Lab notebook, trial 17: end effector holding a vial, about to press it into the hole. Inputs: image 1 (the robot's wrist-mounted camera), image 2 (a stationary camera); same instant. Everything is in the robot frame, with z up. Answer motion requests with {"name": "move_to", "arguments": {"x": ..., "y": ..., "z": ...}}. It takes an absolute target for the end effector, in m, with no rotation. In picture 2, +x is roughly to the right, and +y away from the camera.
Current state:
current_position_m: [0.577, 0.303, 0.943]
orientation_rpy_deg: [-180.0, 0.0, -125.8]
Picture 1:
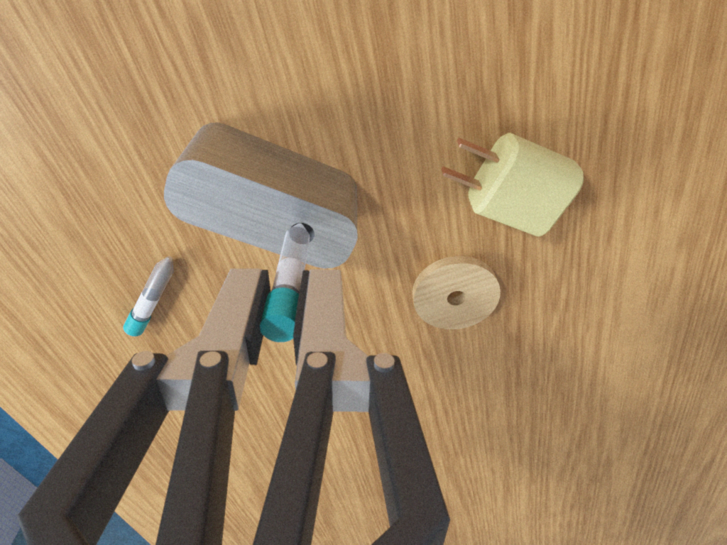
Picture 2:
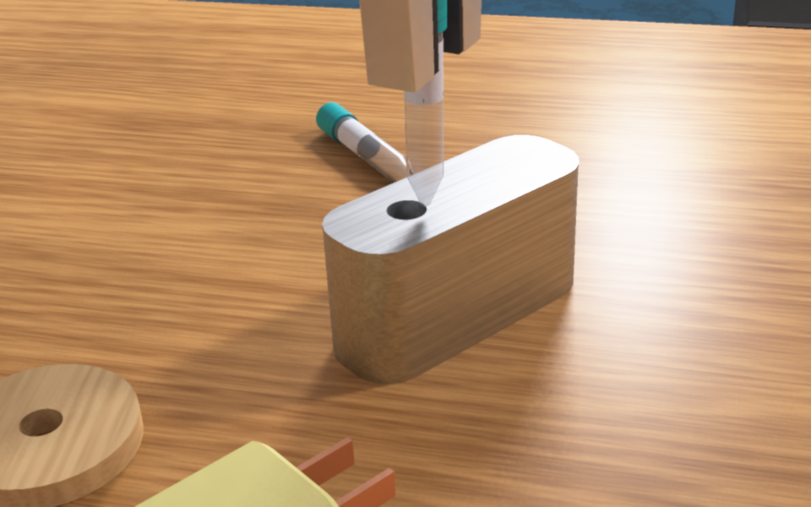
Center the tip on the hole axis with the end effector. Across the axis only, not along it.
{"name": "move_to", "arguments": {"x": 0.573, "y": 0.306, "z": 0.943}}
